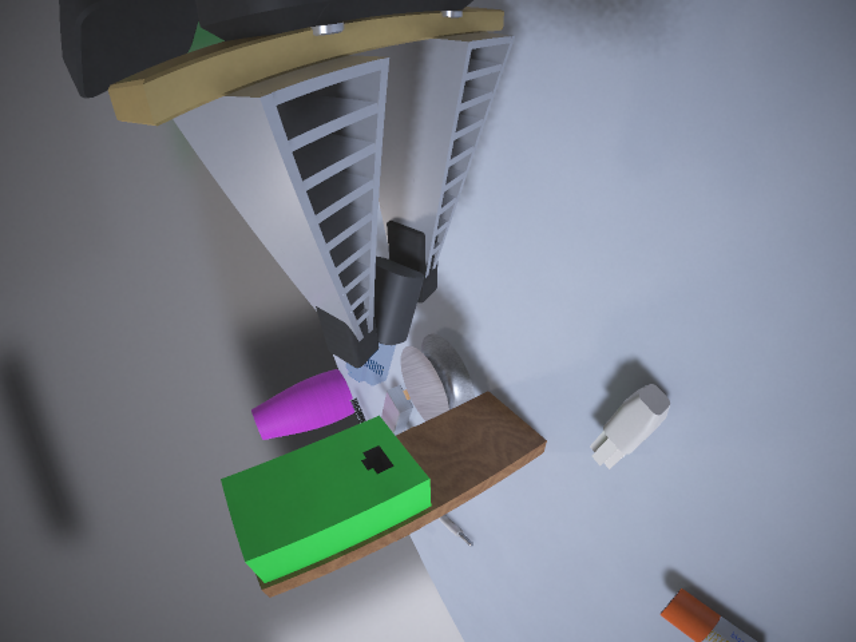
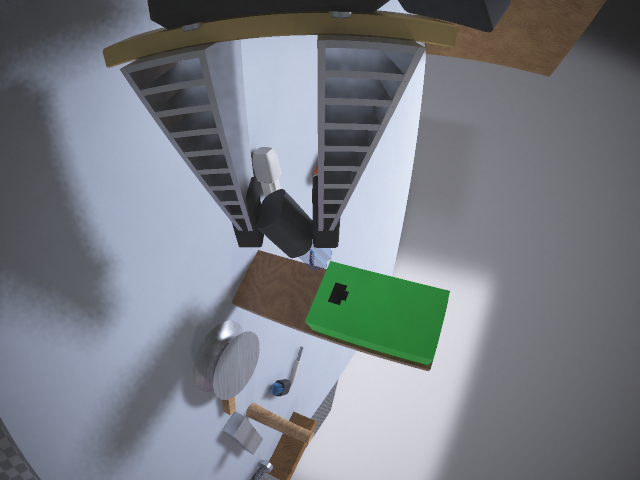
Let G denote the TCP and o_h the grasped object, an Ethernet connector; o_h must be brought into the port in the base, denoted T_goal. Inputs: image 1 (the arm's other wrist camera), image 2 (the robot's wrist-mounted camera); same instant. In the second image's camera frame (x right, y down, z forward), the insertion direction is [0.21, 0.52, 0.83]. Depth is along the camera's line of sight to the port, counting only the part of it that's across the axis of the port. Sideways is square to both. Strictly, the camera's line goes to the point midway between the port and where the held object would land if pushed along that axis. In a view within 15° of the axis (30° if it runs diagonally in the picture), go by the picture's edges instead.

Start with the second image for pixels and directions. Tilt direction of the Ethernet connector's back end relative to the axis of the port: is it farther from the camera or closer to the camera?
farther
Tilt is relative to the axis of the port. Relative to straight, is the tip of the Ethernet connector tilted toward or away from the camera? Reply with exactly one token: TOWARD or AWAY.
TOWARD
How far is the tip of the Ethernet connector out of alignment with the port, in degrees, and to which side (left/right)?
15.7 degrees, right
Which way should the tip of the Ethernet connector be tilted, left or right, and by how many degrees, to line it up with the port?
Left, 15.7 degrees
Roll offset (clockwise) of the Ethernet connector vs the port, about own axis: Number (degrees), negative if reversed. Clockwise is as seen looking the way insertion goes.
-21.6
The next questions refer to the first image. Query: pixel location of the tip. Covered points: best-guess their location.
(365, 374)
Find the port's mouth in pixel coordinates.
(378, 459)
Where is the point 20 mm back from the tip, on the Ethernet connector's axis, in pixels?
(380, 316)
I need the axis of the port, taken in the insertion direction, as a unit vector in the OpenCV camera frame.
[0.03, 0.85, 0.53]
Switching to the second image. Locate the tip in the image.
(321, 258)
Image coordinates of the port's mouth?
(337, 293)
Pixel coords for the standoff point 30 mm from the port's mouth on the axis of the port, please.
(327, 270)
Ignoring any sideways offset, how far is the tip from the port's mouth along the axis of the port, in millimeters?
41 mm
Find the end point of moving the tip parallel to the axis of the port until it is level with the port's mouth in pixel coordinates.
(336, 293)
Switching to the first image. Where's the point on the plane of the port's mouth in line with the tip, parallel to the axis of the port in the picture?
(379, 458)
